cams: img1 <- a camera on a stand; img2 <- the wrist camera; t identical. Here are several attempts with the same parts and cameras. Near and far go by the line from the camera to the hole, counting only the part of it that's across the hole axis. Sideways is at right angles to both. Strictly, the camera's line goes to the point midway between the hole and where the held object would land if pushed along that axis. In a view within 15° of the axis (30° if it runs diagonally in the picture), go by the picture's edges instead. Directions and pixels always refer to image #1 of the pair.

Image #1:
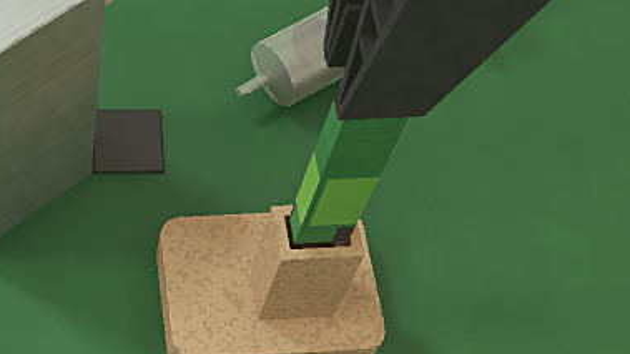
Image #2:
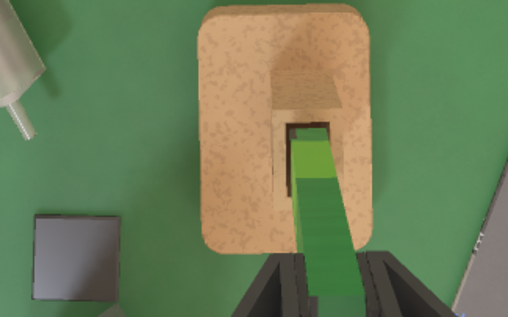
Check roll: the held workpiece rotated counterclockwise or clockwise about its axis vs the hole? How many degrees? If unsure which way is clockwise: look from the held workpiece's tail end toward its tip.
0°
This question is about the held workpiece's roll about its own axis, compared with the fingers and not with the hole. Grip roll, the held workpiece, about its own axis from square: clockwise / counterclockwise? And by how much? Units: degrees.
0°
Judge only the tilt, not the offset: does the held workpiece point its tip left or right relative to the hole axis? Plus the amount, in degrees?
0°
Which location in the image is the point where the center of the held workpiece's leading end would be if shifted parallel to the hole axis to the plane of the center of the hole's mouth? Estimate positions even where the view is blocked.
[317, 230]
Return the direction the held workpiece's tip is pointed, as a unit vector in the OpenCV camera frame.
[-0.02, 0.56, 0.83]

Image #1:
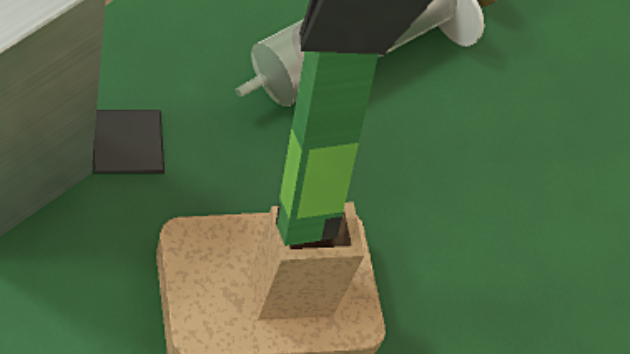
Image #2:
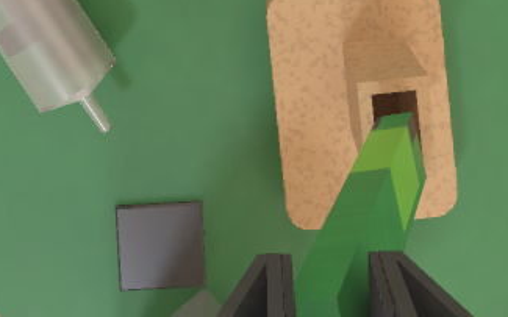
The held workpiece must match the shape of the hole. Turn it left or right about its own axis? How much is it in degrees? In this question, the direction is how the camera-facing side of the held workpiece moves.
Left, 7°
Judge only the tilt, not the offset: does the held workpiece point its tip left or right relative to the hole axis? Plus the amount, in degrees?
Right, 7°
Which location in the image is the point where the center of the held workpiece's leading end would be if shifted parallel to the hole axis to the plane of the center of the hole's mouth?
[305, 232]
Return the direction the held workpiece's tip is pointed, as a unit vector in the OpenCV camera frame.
[0.00, 0.75, 0.66]

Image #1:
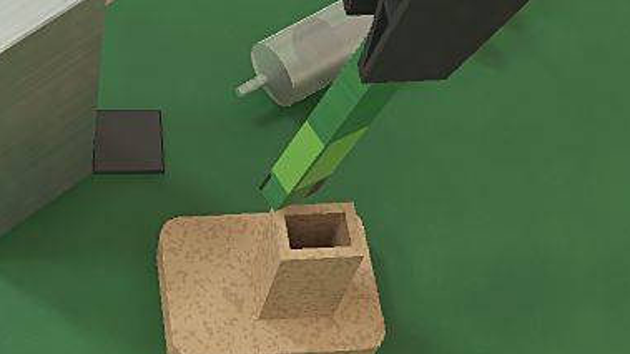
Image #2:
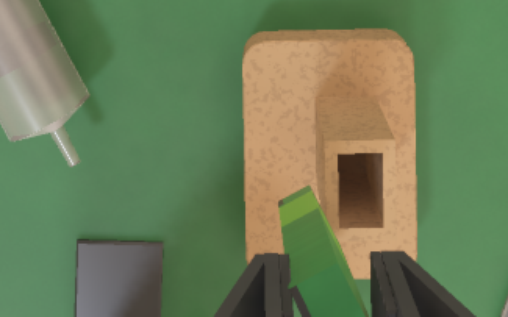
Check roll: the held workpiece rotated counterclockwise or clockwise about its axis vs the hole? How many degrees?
Counterclockwise, 26°
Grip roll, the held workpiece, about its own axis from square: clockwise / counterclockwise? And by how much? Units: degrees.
Counterclockwise, 26°
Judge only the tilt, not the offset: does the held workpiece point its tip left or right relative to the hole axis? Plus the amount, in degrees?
Left, 9°
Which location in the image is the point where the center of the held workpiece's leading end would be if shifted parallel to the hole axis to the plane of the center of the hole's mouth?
[286, 192]
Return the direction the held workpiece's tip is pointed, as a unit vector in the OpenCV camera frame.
[-0.20, 0.56, 0.81]

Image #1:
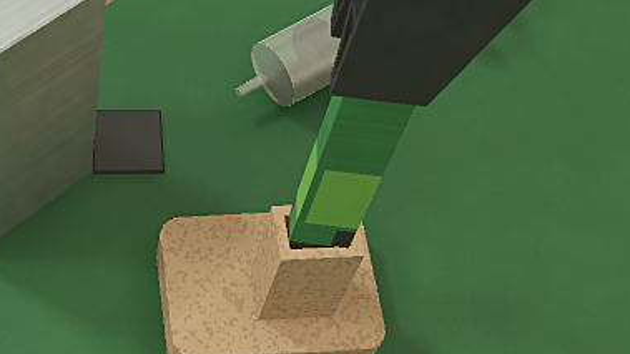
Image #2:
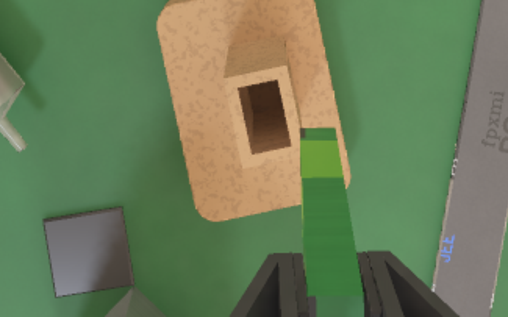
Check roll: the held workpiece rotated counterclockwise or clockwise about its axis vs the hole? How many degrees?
Clockwise, 11°
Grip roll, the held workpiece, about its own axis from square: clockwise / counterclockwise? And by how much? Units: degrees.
0°
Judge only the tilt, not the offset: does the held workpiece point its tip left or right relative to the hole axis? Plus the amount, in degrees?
0°
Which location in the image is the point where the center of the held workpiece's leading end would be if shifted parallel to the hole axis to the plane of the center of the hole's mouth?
[302, 269]
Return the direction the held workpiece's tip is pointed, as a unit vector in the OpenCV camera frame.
[-0.02, 0.58, 0.82]
